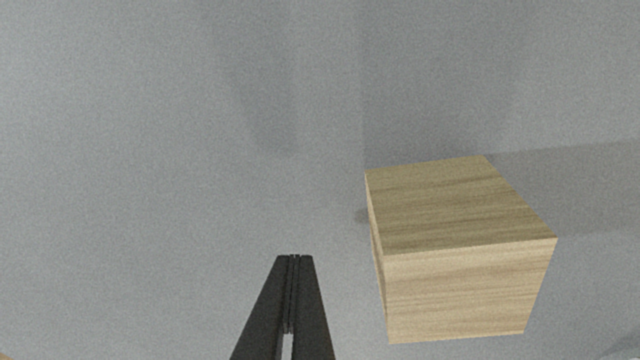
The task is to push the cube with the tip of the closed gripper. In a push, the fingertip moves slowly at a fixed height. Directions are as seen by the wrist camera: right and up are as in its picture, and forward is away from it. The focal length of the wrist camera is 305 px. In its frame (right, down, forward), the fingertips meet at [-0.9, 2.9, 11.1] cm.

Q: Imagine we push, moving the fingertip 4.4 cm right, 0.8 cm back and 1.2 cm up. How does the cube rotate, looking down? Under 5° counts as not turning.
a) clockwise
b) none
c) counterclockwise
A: a

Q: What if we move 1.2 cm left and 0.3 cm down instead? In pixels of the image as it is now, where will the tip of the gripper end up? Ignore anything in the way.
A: [262, 267]
